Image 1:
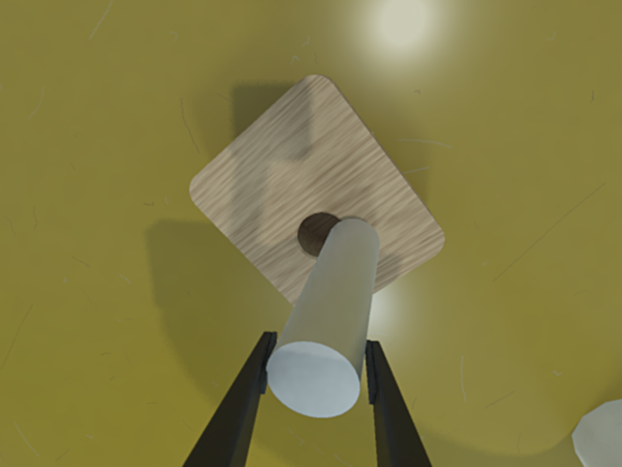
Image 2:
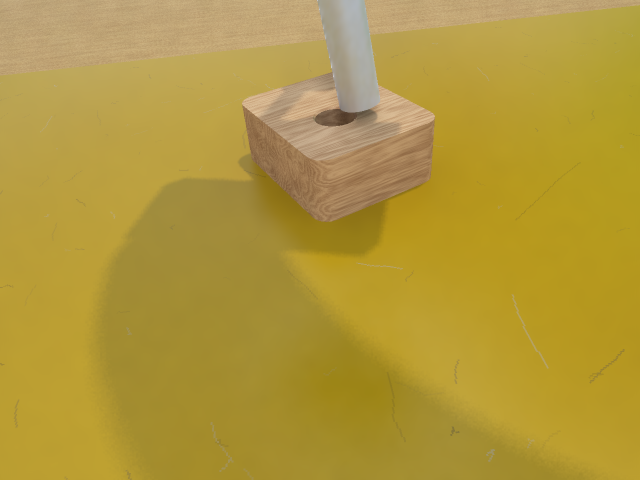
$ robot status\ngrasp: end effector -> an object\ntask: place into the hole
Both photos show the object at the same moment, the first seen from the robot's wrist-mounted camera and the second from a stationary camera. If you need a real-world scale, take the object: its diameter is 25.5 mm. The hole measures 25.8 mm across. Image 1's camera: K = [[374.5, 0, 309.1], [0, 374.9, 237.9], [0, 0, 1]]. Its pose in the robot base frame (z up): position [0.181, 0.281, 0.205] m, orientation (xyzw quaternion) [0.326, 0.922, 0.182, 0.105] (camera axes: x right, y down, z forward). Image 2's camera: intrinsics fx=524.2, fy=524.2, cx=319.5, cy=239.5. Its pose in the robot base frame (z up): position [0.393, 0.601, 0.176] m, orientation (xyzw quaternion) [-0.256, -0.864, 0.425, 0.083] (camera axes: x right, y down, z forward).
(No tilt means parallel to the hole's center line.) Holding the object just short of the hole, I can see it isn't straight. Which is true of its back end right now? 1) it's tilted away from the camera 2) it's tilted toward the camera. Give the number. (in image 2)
1

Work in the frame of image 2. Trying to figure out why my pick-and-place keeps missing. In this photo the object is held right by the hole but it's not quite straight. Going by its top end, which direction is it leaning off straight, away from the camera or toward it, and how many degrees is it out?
Away from the camera, 2.2°

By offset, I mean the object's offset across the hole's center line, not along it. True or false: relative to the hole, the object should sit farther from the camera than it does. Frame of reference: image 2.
True

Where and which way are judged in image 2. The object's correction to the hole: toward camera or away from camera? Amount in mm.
Away from camera, 1.5 mm.

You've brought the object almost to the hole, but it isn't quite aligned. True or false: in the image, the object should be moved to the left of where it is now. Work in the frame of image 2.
True

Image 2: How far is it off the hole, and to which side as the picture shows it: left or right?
15.9 mm to the right

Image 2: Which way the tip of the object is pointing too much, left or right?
It points too much to the right.
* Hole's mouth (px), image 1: (321, 236)
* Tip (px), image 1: (353, 243)
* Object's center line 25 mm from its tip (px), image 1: (346, 265)
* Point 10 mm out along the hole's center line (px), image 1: (320, 244)
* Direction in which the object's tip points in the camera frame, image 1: [0.22, -0.38, 0.90]
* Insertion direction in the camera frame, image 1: [0.08, -0.40, 0.91]
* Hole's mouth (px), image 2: (334, 116)
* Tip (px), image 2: (359, 103)
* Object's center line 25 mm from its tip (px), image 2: (352, 63)
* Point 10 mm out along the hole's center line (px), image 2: (334, 101)
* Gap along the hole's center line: 0.0084 m
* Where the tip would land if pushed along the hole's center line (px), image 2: (360, 115)
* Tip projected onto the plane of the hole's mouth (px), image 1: (353, 236)
